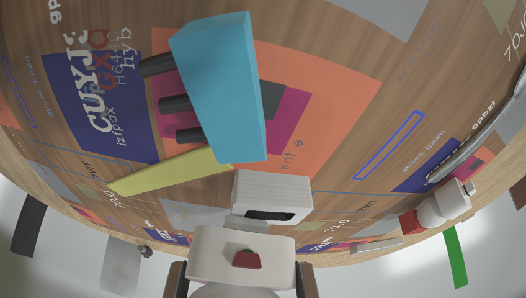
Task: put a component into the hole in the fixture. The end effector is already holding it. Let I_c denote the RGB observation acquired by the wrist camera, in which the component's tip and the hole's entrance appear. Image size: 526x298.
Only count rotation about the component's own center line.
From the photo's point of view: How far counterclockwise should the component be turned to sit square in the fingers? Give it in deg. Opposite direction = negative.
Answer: 13.1
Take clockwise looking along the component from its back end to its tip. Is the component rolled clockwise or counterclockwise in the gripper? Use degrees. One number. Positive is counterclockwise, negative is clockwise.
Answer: -13.1
